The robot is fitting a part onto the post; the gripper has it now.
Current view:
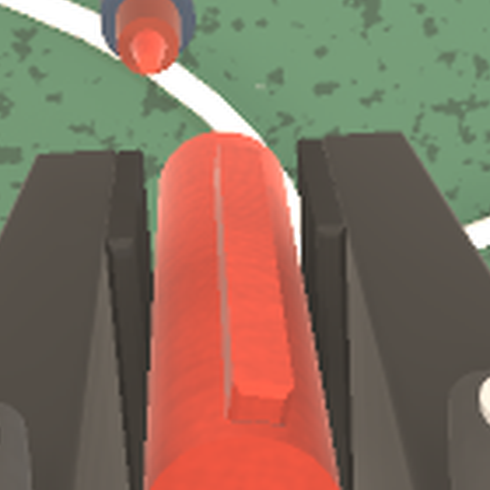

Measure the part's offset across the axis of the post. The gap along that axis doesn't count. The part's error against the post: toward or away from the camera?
Away
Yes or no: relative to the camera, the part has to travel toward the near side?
Yes
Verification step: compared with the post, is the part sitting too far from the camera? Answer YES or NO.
YES
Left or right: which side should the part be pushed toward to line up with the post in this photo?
left
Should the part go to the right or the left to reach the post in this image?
The left
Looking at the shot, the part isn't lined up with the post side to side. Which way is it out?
Right
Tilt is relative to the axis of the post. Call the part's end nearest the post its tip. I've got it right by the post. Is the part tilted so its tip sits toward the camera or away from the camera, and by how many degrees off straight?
Tip away from the camera, 1.9°
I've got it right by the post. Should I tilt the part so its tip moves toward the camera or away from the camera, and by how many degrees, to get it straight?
Tip toward the camera, 1.9°
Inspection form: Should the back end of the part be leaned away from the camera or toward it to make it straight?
The back end should be leaned 1.9° away from the camera.
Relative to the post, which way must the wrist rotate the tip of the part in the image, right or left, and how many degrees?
Left, 2.2 degrees
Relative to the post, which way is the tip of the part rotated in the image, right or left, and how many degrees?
Right, 2.2 degrees
